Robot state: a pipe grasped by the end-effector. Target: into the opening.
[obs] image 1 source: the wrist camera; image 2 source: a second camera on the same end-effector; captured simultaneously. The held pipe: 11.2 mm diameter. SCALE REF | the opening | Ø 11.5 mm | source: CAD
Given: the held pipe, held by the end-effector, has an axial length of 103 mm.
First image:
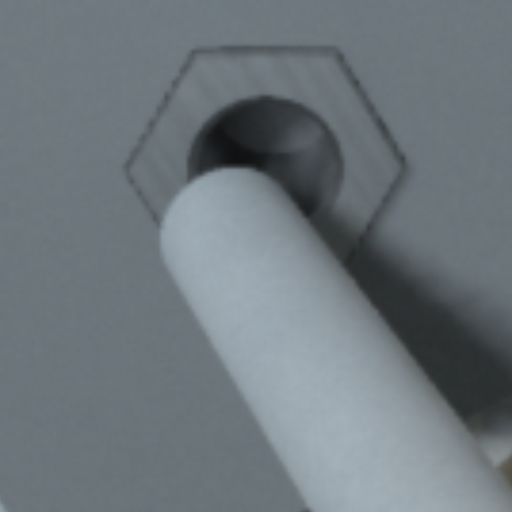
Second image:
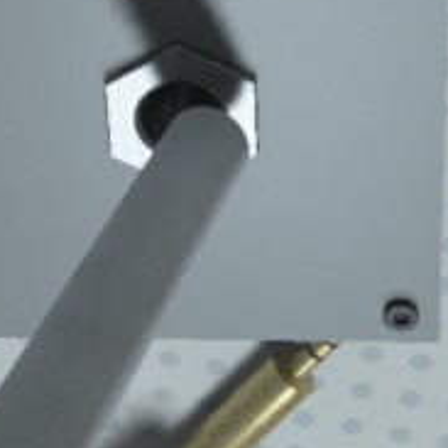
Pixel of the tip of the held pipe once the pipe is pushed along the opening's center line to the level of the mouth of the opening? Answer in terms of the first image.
(233, 201)
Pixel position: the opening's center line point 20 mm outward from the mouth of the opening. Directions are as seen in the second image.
(178, 208)
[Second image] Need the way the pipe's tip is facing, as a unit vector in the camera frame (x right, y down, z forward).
[0.39, -0.31, 0.87]
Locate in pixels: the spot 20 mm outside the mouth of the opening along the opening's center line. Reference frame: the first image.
(255, 257)
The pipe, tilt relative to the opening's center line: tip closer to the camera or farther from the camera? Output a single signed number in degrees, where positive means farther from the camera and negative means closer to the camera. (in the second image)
+7
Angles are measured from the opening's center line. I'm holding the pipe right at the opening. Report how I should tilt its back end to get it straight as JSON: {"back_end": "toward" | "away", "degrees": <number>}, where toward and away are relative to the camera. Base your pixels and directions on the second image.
{"back_end": "away", "degrees": 7}
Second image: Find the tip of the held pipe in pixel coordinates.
(208, 145)
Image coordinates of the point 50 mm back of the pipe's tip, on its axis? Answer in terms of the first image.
(406, 497)
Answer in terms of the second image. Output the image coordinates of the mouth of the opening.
(181, 120)
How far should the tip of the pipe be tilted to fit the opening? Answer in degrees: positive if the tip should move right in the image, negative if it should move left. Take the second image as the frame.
-14°
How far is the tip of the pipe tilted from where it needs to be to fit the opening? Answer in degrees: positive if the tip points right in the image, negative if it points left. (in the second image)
+14°
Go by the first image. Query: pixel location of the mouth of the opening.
(265, 170)
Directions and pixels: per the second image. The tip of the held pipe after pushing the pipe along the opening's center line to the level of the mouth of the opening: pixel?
(208, 114)
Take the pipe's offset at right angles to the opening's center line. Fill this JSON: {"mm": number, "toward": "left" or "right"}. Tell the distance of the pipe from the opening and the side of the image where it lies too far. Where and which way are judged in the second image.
{"mm": 3.6, "toward": "right"}
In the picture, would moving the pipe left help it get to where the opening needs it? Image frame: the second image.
Yes
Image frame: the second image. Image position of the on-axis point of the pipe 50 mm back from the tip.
(88, 348)
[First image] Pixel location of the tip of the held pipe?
(228, 233)
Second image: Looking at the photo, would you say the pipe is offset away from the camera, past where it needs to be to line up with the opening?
No
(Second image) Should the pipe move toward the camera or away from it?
away
